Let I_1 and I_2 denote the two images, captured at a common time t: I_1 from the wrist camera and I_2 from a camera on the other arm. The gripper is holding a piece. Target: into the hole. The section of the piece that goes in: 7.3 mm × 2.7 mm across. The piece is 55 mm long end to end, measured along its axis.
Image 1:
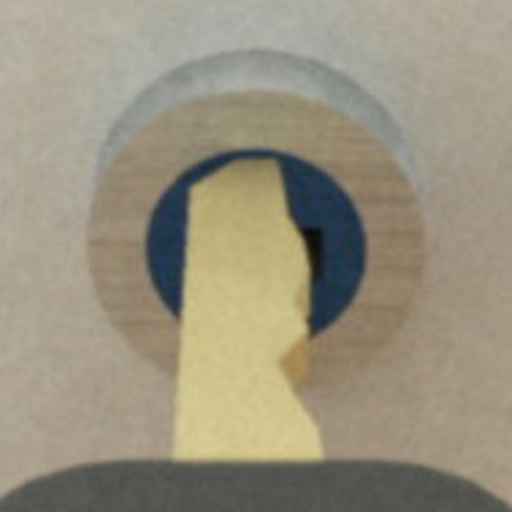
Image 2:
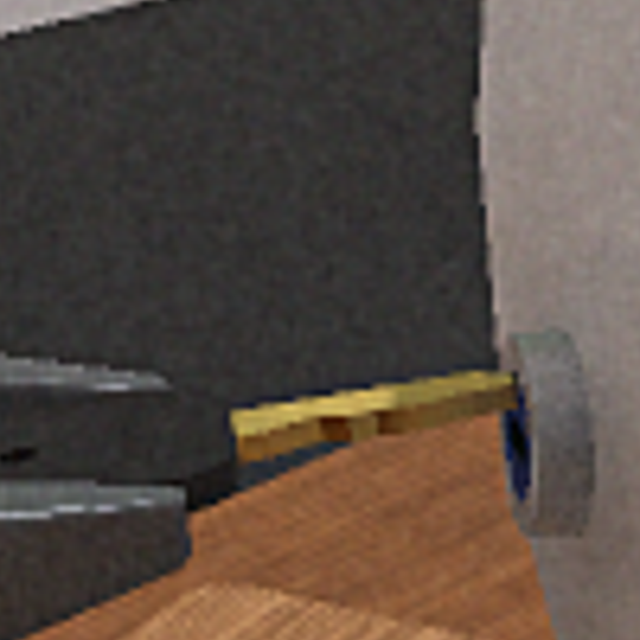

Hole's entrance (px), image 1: (256, 253)
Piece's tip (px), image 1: (257, 181)
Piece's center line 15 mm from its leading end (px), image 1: (254, 333)
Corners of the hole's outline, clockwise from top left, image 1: (188, 225), (324, 227), (322, 280), (189, 278)
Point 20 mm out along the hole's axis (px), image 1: (251, 443)
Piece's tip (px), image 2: (513, 392)
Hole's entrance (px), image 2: (516, 436)
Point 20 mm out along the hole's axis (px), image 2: (315, 455)
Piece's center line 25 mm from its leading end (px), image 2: (262, 433)
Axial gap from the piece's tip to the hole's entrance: 0.3 mm
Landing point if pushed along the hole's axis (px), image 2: (516, 391)
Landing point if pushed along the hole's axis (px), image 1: (257, 178)
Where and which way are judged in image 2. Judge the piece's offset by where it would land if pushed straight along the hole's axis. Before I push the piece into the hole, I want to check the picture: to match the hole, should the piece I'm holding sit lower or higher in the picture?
lower
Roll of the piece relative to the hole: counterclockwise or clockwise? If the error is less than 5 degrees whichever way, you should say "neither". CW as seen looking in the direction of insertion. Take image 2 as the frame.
neither
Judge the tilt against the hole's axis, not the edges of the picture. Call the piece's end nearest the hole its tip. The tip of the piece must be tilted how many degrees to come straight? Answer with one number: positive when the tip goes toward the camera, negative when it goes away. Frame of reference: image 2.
-2°
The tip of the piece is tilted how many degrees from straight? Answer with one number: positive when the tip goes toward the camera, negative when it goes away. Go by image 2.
+2°
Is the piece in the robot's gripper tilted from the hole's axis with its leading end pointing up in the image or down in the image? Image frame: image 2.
Up
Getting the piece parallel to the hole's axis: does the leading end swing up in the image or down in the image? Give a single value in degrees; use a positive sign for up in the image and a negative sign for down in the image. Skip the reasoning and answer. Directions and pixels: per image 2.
-4
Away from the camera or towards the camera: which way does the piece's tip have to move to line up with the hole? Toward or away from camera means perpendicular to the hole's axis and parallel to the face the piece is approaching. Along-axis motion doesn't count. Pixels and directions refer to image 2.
Away
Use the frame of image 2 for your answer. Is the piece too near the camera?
Yes
